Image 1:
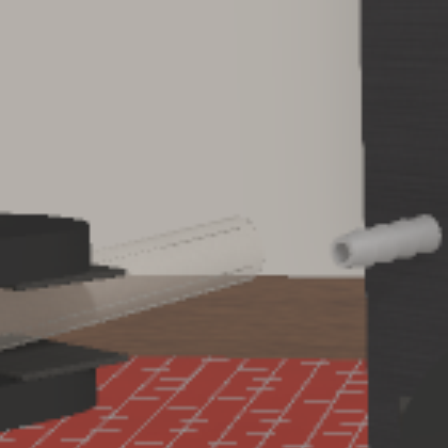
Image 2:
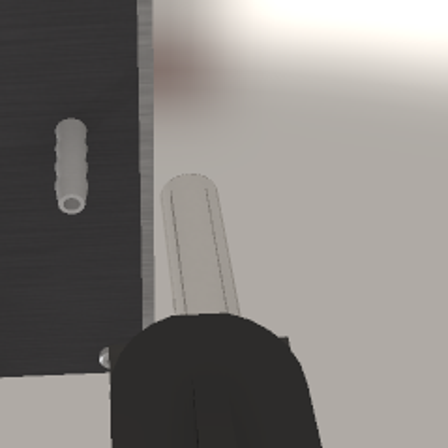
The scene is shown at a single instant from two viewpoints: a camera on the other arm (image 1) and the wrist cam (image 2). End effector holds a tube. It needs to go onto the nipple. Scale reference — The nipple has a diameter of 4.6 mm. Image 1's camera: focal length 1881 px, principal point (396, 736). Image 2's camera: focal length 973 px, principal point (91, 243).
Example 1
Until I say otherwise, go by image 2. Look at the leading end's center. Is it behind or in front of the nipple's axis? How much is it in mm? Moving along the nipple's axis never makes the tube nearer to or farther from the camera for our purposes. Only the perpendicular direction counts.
In front, 0.5 mm

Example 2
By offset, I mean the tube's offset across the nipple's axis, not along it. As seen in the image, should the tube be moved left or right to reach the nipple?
Left

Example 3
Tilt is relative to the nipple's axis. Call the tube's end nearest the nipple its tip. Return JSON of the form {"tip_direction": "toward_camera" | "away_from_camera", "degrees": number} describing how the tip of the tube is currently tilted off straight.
{"tip_direction": "away_from_camera", "degrees": 2}

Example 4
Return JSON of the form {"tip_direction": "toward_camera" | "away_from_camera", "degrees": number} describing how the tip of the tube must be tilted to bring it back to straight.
{"tip_direction": "toward_camera", "degrees": 2}

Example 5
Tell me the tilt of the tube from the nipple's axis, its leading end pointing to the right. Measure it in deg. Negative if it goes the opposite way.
0
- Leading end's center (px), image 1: (242, 248)
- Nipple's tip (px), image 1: (342, 252)
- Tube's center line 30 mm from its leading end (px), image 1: (55, 297)
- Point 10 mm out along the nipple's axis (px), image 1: (284, 265)
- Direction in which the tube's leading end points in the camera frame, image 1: [0.63, -0.36, 0.69]
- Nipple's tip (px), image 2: (71, 204)
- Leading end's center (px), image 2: (188, 194)
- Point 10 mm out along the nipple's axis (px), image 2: (72, 257)
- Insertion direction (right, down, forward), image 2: [-0.02, -0.71, 0.71]
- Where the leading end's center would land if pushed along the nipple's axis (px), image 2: (188, 193)
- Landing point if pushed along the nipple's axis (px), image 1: (243, 248)

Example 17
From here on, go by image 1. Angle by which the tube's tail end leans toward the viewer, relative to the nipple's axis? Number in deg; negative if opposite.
-1

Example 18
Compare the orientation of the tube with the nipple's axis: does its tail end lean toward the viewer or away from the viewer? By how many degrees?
Away, 1°
